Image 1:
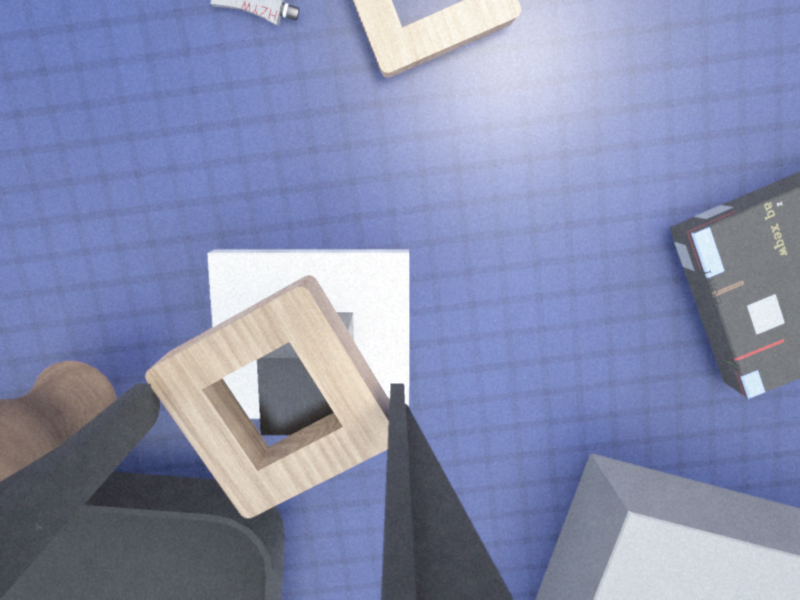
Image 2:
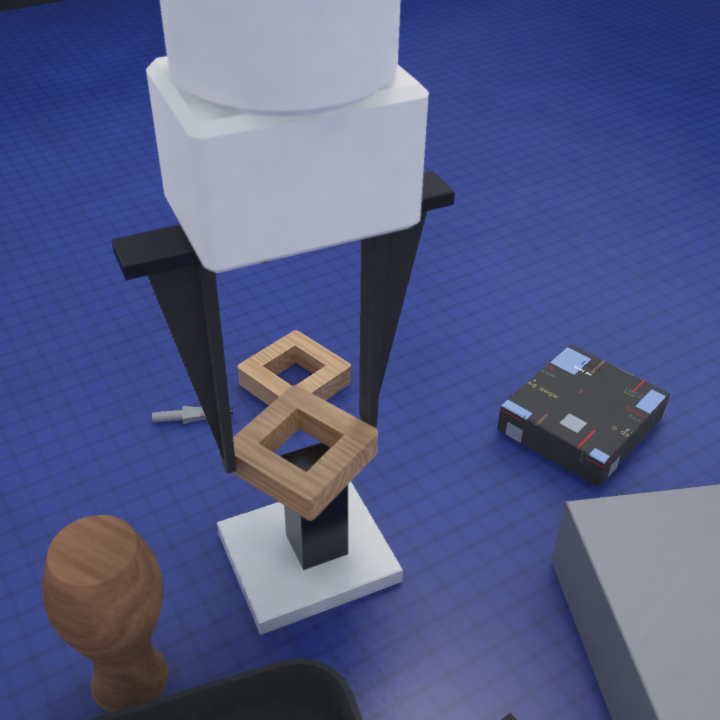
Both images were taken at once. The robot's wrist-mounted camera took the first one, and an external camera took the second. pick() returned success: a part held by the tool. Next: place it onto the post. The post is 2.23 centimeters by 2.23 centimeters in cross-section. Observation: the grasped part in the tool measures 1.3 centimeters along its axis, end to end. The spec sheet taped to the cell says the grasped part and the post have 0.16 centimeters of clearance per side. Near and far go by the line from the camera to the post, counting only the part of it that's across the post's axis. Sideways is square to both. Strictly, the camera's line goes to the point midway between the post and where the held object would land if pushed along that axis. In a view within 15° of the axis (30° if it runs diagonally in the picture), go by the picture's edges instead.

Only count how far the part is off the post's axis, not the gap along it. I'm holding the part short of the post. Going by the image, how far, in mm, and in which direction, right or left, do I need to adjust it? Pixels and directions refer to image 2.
5 mm, right
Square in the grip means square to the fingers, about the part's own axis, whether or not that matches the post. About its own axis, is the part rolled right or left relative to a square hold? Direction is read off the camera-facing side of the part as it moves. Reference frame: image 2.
Right
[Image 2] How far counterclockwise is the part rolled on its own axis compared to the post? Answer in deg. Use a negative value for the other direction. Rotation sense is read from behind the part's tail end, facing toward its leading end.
29
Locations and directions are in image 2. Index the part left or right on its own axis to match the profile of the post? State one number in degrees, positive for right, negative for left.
-29
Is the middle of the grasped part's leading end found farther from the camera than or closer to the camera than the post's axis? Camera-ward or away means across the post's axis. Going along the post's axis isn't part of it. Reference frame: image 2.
Farther
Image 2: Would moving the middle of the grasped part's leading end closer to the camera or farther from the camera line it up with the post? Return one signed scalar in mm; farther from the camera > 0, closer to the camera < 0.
-2
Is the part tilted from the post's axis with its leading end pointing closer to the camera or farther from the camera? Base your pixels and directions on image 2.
Farther
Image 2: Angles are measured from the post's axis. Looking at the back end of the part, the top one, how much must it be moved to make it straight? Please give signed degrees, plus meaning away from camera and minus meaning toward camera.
+3°
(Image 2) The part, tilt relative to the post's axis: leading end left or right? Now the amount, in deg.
0°
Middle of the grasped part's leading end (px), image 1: [283, 387]
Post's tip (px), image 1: [299, 397]
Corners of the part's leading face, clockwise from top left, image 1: [162, 355], [312, 271], [402, 419], [257, 493]
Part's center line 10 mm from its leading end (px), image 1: [275, 402]
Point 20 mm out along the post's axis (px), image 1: [287, 426]
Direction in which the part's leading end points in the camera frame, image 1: [0.02, -0.27, 0.96]
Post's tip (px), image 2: [314, 465]
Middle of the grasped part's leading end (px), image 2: [302, 460]
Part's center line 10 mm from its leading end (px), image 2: [301, 444]
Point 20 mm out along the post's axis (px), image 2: [313, 431]
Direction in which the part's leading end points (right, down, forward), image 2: [-0.01, 0.73, 0.68]
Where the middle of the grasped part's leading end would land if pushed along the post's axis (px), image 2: [302, 462]
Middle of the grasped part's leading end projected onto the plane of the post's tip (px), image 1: [284, 385]
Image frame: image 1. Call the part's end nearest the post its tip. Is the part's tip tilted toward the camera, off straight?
Yes.
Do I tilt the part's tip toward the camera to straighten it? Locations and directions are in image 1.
No.
